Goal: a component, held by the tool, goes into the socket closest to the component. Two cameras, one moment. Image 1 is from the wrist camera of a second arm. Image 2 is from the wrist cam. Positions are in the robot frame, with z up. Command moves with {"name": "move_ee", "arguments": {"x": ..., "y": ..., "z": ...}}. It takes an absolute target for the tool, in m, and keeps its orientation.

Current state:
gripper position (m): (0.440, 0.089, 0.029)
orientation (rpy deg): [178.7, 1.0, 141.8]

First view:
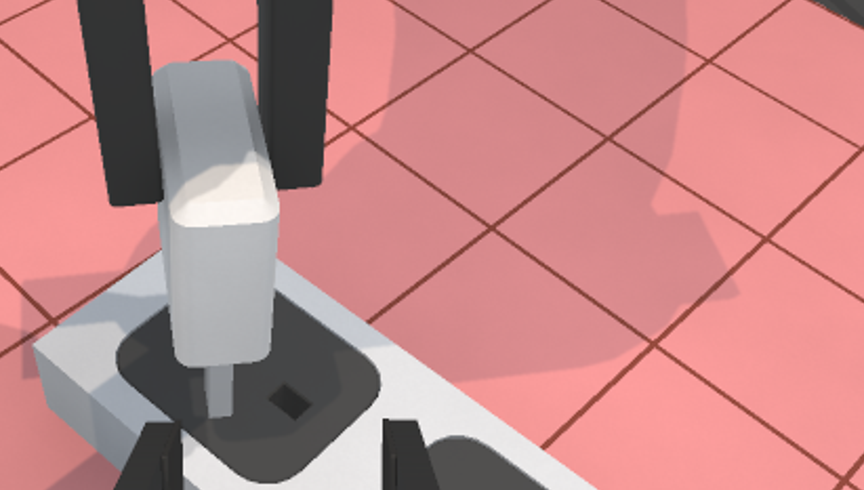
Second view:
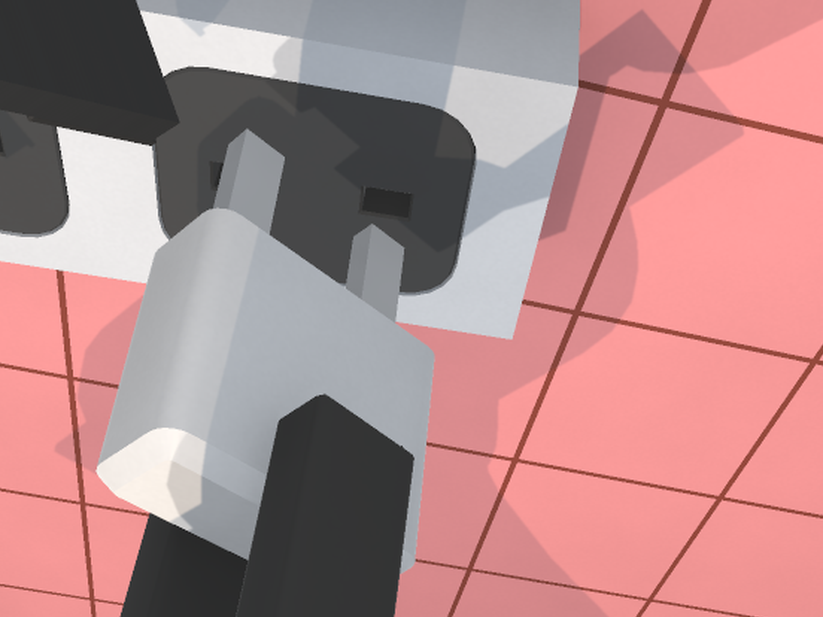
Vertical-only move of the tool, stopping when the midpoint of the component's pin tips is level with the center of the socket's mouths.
{"name": "move_ee", "arguments": {"x": 0.440, "y": 0.089, "z": 0.020}}
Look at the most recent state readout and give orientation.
[178.7, 1.0, 141.8]
